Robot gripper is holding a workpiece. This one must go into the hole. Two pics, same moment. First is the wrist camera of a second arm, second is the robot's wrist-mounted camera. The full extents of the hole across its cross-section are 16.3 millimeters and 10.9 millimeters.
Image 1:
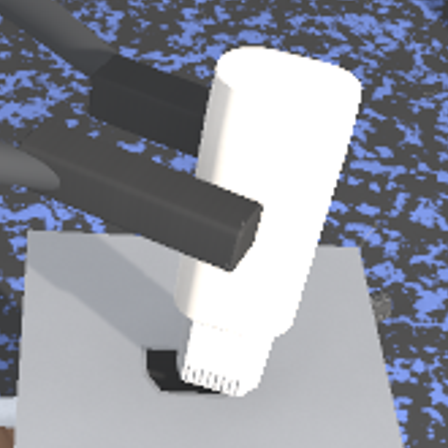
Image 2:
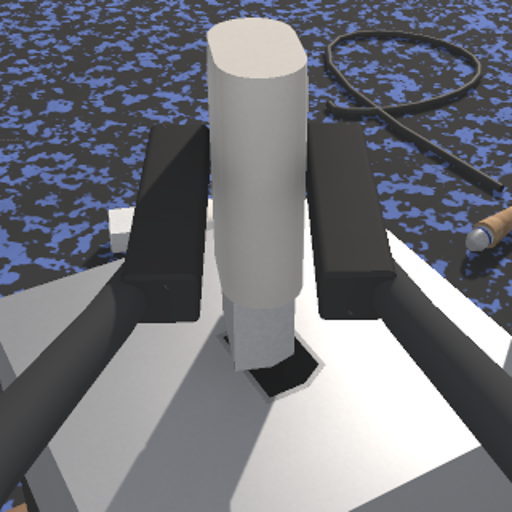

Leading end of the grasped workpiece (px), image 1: (217, 370)
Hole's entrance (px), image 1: (190, 371)
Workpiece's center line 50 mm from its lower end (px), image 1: (281, 107)
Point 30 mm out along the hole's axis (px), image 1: (220, 231)
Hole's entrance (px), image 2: (273, 355)
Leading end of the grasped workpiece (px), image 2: (258, 336)
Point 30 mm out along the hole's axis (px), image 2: (274, 208)
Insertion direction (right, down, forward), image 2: [0.01, 0.84, 0.55]
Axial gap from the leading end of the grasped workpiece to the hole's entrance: 0 mm
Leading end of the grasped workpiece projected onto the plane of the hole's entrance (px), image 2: (258, 337)
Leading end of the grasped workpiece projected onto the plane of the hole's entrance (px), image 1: (217, 372)
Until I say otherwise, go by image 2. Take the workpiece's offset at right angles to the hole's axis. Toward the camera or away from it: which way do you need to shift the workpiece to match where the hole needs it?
Toward
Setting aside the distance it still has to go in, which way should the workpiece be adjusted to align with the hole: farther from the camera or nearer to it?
Nearer
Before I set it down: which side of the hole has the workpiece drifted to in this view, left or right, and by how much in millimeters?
Left, 3 millimeters
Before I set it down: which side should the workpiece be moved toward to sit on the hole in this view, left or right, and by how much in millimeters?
Right, 3 millimeters
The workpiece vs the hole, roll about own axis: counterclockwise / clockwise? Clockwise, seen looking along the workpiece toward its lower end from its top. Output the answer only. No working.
Clockwise
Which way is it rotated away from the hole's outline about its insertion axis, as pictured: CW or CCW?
CW
